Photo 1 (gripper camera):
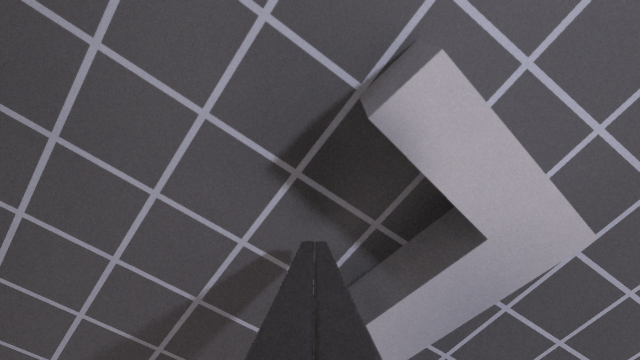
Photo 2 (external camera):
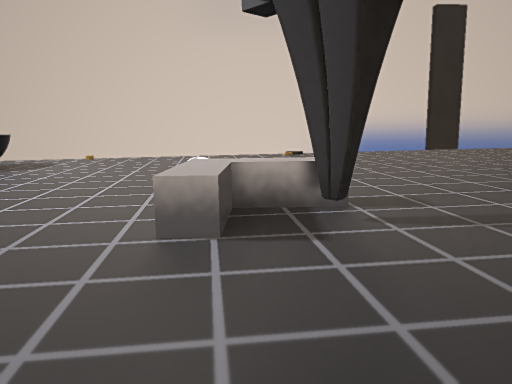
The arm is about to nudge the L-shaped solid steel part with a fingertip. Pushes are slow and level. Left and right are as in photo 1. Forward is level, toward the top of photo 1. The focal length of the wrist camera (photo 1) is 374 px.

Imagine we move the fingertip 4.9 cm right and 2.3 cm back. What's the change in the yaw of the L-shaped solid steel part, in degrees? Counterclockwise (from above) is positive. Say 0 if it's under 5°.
33

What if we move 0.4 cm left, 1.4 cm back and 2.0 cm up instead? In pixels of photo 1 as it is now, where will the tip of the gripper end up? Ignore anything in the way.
[300, 320]
